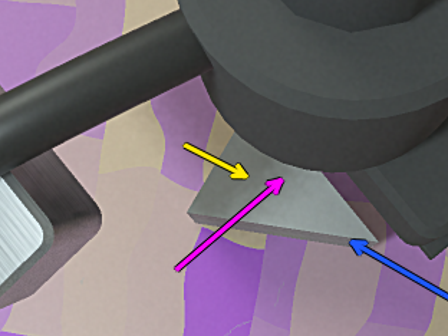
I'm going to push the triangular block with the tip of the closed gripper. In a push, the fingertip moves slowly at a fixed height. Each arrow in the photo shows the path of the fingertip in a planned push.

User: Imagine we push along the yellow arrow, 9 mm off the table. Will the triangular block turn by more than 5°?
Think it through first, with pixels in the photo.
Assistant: The push goes from [185, 145] to [245, 176].
In the photo, it goes mostly right.
The center of mass is at [273, 189].
The push's line passes through the center of mass.
Pushing right, through the center of mass, slides it with almost no turn.
Answer: No.
